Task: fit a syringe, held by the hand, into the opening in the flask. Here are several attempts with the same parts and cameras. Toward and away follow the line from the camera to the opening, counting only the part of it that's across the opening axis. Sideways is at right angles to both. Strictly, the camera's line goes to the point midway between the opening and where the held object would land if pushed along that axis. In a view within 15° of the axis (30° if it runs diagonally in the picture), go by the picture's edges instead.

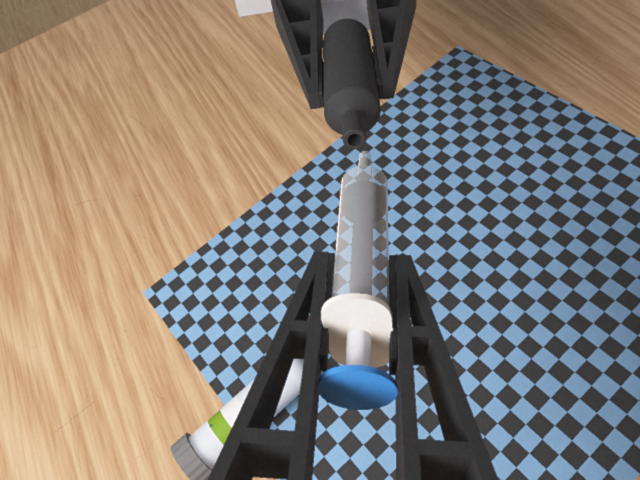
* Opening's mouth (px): (354, 140)

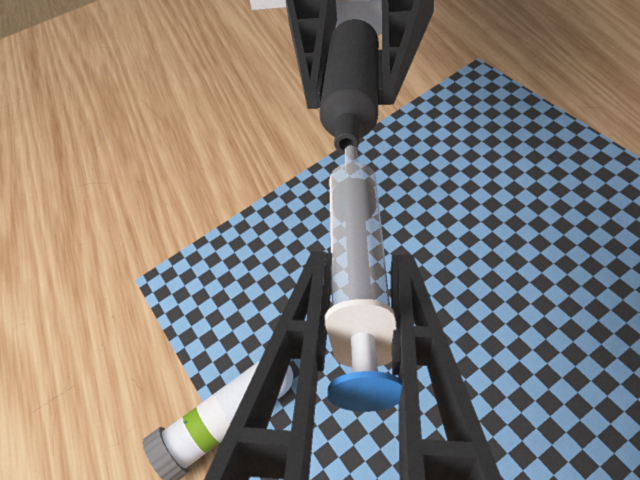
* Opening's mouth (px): (346, 144)

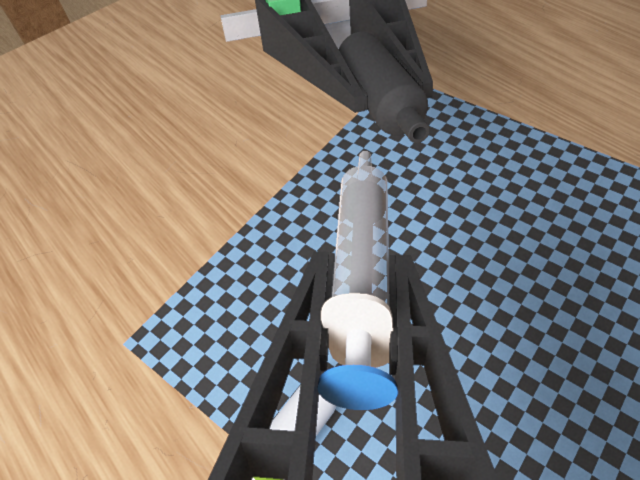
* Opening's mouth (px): (419, 133)

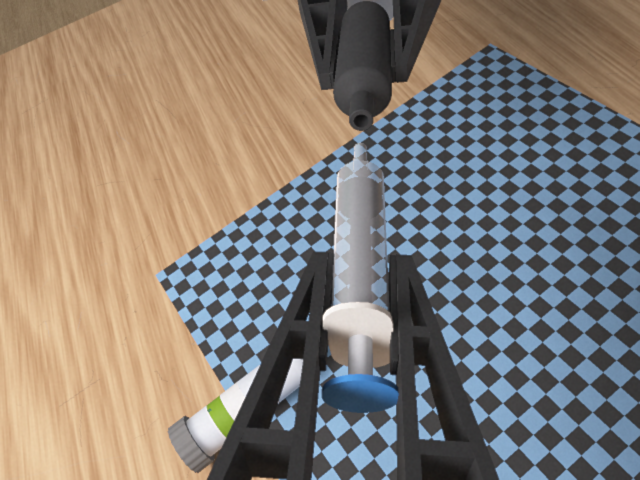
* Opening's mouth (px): (361, 121)

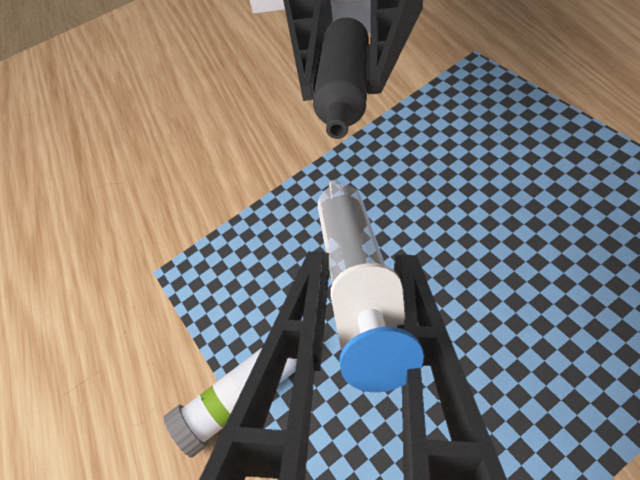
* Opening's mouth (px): (336, 130)

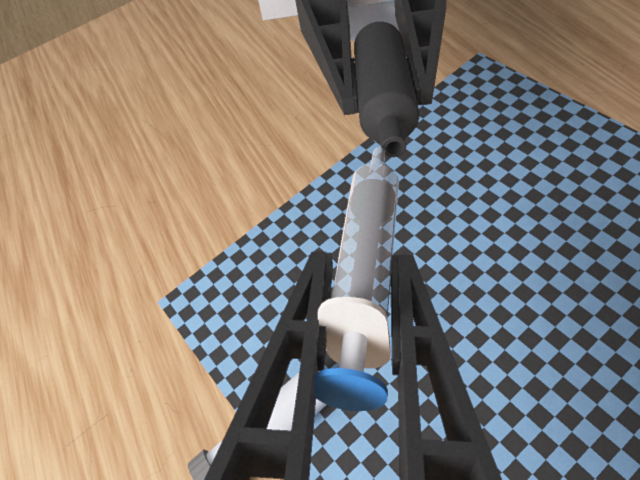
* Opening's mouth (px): (393, 147)

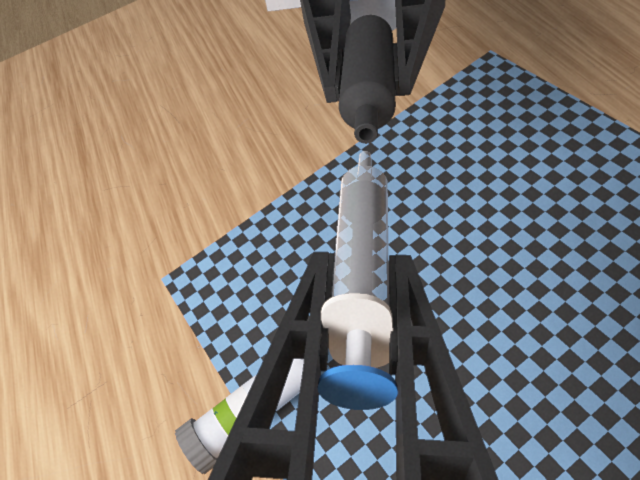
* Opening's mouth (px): (366, 134)

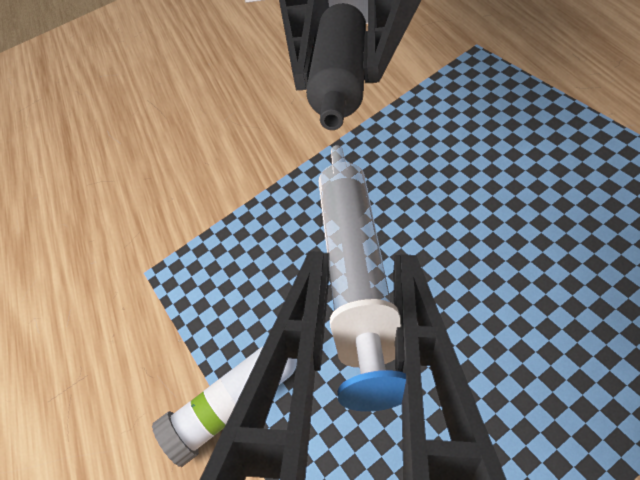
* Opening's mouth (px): (331, 120)
